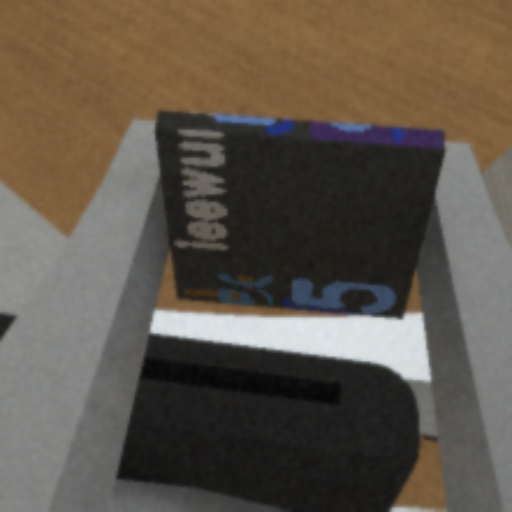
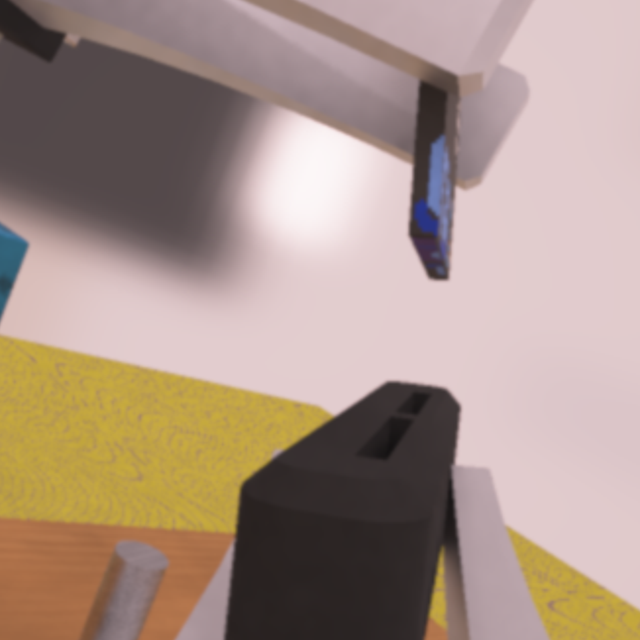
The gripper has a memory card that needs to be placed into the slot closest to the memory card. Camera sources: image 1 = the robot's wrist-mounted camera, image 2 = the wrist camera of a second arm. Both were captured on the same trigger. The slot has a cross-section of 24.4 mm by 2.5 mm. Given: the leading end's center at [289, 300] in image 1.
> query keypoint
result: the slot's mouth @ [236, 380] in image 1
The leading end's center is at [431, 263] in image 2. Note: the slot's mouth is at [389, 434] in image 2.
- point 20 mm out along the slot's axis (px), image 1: [250, 297]
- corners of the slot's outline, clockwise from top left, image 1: [134, 355], [341, 383], [340, 405], [131, 377]
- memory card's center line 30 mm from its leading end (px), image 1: [297, 142]
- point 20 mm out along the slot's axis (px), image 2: [413, 216]
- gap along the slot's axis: 15.7 mm
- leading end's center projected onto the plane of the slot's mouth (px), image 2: [412, 446]
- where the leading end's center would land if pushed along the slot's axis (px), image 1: [274, 364]
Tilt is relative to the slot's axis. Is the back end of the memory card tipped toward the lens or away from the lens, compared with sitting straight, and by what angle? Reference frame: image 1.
Toward the lens, 3°
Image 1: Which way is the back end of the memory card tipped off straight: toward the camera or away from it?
The back end is tipped toward the camera.
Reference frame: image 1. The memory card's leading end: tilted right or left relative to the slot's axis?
right
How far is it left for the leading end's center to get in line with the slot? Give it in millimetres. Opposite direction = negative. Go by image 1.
4.0
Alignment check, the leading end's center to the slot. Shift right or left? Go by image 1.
left
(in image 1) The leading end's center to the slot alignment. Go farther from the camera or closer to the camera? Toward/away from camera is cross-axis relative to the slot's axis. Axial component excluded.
closer
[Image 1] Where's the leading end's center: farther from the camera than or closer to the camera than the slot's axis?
farther
